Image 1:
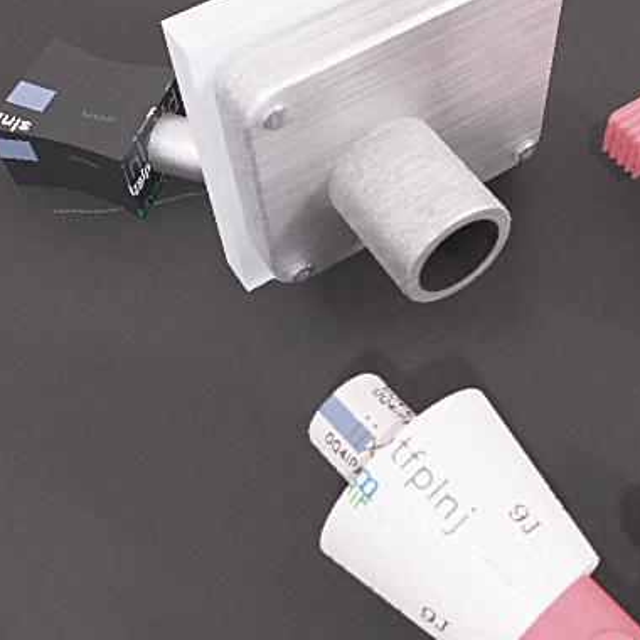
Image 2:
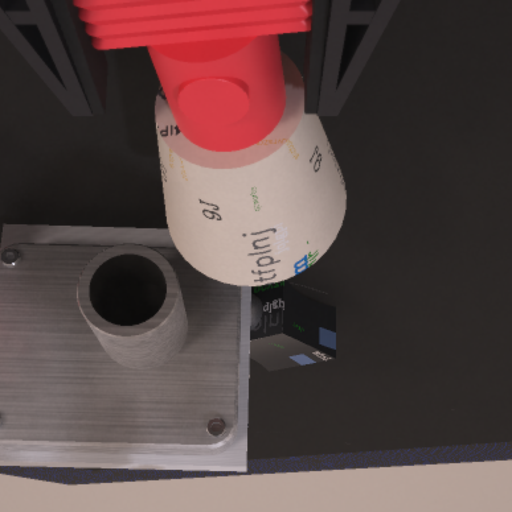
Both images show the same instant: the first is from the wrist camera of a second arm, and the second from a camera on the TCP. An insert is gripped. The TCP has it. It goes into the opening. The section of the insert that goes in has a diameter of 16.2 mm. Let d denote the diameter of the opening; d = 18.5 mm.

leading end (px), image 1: [342, 406]
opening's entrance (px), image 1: [459, 256]
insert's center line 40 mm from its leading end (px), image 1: [505, 577]
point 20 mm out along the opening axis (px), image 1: [527, 334]
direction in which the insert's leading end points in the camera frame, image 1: [-0.66, -0.60, 0.44]
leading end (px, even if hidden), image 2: [264, 239]
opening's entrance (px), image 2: [127, 289]
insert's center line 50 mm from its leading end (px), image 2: [227, 94]
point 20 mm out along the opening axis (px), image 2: [112, 252]
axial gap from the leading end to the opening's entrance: 9.7 mm
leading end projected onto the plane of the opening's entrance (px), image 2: [263, 257]
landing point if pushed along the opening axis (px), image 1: [314, 366]

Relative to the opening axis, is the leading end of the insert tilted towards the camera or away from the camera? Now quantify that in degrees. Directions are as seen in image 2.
towards, 2.1°

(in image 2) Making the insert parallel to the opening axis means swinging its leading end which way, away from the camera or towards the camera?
away

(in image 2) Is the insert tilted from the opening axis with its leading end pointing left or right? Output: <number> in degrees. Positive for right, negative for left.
8.1

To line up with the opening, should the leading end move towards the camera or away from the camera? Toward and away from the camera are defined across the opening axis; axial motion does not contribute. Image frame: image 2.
towards

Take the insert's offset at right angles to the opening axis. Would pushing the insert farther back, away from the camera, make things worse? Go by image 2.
Yes

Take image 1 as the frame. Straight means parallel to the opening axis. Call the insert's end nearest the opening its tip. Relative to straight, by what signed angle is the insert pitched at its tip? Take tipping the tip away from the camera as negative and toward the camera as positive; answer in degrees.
+3.1°
